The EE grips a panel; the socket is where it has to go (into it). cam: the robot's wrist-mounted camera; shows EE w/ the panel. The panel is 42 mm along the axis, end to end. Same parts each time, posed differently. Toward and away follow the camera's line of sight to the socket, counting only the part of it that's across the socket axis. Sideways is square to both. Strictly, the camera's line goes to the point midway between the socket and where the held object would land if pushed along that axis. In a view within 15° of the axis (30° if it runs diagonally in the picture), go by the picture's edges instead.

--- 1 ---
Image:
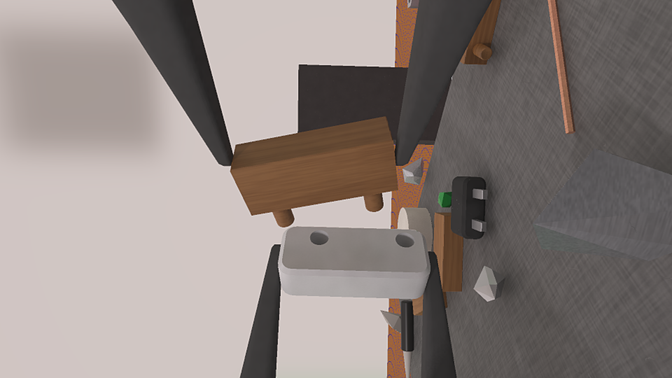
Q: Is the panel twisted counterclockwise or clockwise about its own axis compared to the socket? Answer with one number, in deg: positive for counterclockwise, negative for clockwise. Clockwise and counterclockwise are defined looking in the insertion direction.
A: 5
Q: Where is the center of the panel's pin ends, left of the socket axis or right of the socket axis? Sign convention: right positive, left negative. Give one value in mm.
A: -15.9
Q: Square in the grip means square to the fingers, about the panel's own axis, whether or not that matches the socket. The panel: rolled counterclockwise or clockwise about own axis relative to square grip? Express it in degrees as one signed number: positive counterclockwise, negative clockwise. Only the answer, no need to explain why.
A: 3
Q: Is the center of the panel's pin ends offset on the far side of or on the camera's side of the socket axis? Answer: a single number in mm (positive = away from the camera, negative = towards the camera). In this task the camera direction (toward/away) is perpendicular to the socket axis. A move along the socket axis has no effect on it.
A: 1.0
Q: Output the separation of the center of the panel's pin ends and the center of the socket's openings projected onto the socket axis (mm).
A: 15.9 mm

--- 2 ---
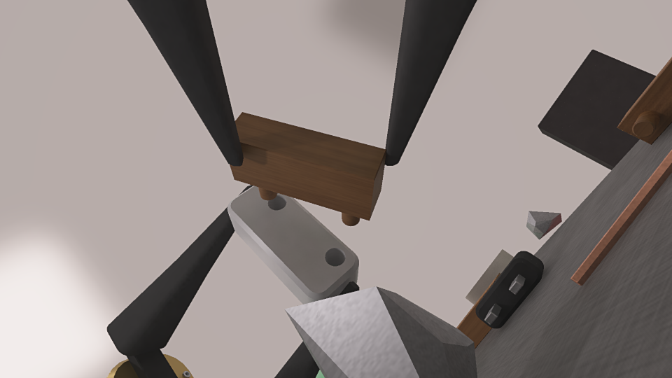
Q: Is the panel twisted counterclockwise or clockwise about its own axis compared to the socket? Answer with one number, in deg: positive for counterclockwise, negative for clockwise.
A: 26
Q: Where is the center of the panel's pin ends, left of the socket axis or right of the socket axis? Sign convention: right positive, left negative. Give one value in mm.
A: 3.0
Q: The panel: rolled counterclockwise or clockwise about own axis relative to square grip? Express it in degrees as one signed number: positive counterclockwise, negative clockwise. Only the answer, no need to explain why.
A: -21
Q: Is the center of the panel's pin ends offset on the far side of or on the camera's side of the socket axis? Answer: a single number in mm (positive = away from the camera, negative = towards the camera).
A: 7.4
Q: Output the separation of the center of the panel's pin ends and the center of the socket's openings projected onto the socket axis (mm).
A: 7.2 mm

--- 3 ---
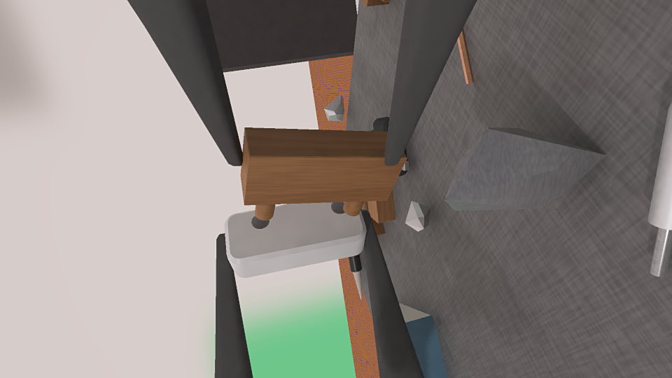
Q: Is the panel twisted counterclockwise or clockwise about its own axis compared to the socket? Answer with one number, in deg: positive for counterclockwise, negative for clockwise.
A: 0
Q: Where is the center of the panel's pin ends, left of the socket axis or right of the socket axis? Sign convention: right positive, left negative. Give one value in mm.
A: 4.3
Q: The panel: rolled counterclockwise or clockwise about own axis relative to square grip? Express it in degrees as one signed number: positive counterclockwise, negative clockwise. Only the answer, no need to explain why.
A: 14
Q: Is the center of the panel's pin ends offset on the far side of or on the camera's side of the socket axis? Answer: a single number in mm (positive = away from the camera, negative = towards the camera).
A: -11.6
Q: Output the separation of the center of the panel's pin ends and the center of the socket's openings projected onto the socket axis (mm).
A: 19.9 mm

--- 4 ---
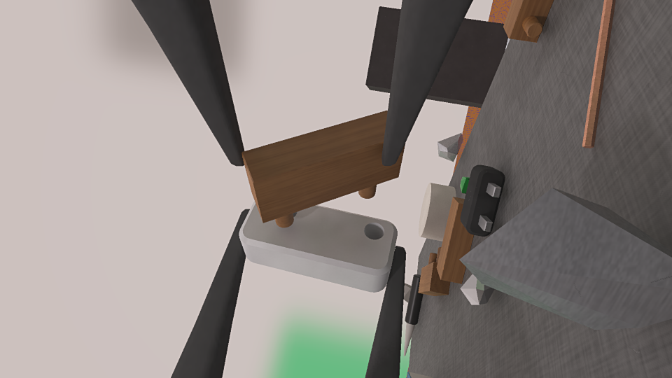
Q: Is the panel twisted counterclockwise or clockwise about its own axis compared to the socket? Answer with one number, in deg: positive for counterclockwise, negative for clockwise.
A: 38
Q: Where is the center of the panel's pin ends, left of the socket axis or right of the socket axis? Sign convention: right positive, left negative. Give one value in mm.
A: -1.4
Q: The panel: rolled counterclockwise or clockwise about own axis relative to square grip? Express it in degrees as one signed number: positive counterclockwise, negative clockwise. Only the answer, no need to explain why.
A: 23
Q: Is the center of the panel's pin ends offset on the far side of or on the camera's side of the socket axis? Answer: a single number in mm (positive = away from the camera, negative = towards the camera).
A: 6.8
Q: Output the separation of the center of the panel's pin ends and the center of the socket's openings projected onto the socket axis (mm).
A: 2.3 mm

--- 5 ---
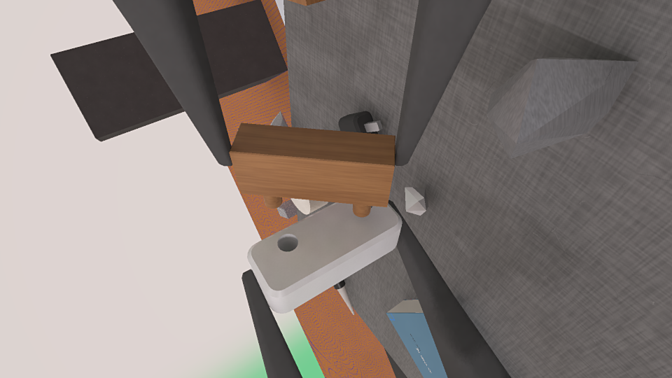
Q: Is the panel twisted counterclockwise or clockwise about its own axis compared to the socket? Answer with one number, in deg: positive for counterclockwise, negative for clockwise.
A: -39
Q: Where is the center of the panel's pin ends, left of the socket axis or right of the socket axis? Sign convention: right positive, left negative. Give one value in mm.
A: -4.6
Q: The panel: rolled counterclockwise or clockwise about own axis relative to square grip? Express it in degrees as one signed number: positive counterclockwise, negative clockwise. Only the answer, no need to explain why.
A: -7
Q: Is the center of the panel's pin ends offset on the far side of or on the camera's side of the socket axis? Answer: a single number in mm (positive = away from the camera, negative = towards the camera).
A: 7.5
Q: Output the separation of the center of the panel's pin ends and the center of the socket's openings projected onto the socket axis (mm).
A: 2.1 mm

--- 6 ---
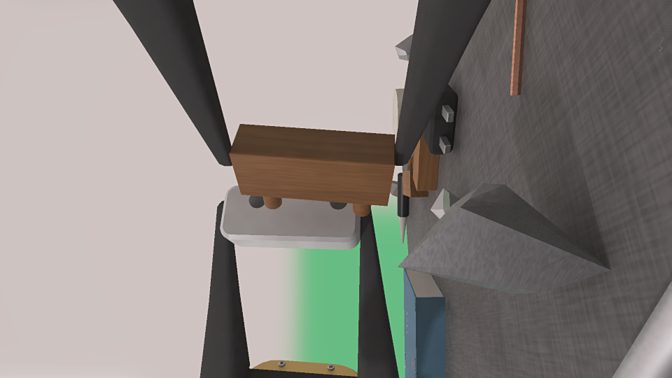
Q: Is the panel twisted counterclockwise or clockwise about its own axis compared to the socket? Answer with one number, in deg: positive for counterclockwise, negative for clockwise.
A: -2
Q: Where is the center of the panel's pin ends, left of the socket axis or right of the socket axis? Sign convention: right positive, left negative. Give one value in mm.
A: 7.2
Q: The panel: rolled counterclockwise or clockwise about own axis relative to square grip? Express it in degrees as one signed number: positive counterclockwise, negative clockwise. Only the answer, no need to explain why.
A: -6
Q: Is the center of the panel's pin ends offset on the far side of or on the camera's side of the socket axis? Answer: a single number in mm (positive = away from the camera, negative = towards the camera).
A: -12.2
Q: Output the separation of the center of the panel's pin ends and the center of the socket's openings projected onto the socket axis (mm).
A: 11.9 mm

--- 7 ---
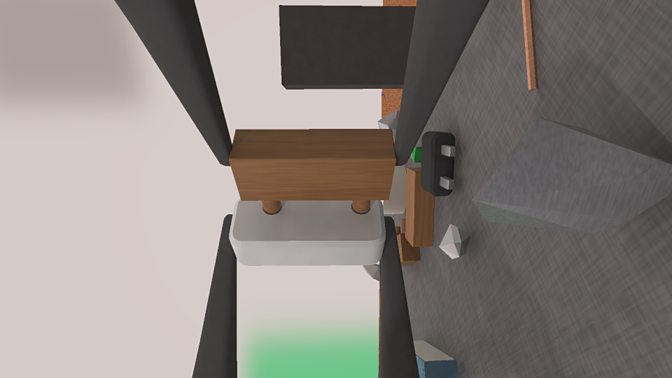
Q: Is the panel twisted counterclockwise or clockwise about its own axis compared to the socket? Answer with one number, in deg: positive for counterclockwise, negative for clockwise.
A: 0
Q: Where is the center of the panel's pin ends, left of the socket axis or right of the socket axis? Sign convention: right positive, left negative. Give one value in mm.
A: 0.0
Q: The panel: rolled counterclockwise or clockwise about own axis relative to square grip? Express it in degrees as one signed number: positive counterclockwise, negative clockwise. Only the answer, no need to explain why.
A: 0
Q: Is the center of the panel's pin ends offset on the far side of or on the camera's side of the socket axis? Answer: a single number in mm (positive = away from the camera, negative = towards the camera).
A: 0.0
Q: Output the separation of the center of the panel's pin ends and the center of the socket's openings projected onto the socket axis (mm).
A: 0.1 mm

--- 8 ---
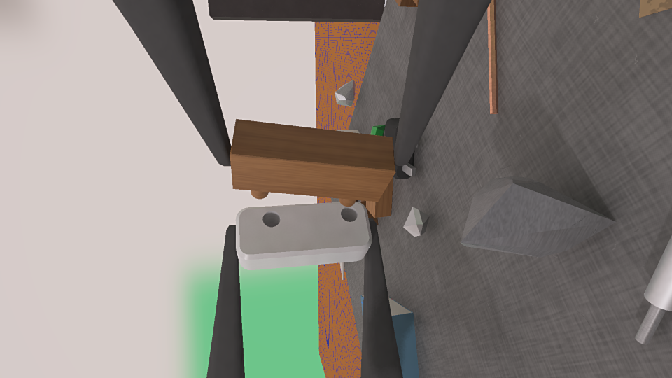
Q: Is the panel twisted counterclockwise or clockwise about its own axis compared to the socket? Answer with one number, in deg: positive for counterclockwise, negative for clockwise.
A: -8
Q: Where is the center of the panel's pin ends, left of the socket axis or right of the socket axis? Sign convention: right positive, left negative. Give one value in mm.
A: -5.0
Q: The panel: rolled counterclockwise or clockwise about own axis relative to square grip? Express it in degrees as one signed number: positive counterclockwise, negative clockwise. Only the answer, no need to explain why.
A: -1
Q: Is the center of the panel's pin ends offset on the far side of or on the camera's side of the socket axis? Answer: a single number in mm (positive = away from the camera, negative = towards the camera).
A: -1.4
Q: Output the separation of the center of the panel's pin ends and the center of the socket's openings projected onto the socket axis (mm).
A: 25.1 mm
